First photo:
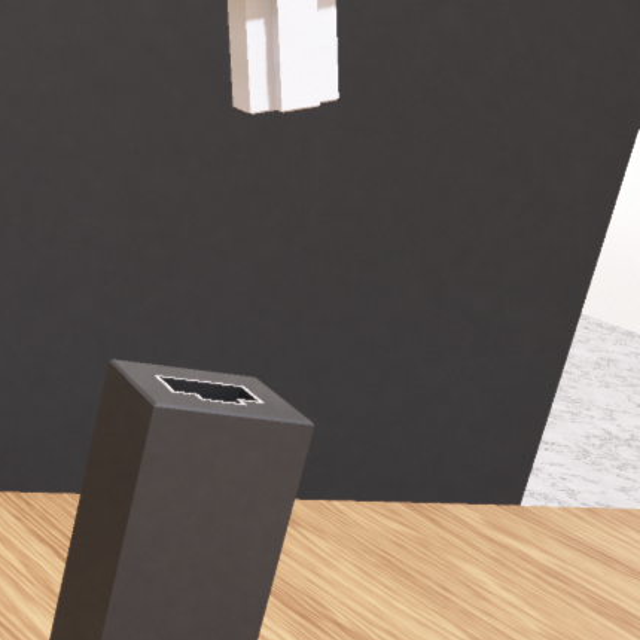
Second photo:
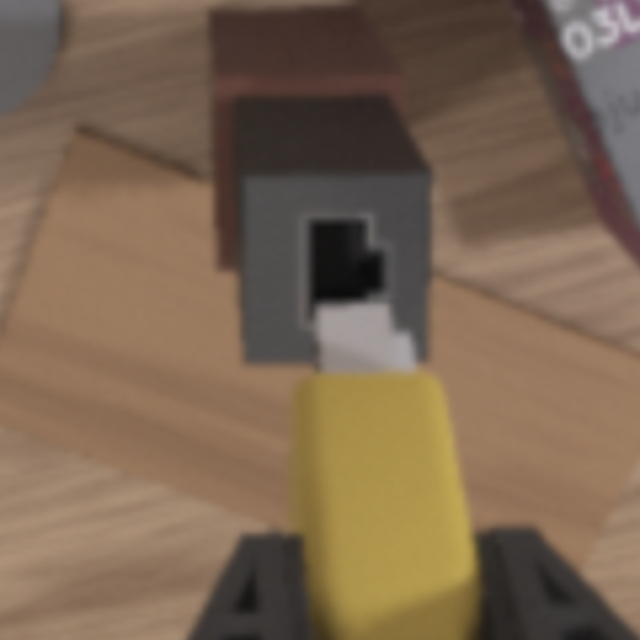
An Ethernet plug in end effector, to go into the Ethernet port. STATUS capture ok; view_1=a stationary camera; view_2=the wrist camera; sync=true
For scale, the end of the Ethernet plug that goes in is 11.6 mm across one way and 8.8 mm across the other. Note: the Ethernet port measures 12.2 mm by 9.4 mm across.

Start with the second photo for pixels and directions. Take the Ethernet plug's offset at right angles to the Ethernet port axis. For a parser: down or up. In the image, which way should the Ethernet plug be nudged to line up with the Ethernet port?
down
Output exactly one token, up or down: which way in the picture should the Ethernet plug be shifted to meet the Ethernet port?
down
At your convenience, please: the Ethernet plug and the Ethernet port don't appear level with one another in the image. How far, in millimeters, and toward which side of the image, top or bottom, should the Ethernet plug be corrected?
Toward the bottom, 1.7 mm
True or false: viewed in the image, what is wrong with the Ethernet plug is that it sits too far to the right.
False
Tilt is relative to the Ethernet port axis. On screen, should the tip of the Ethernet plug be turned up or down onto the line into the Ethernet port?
down
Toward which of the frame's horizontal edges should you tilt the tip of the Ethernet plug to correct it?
Toward the bottom edge
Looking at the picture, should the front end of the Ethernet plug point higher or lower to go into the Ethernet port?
lower
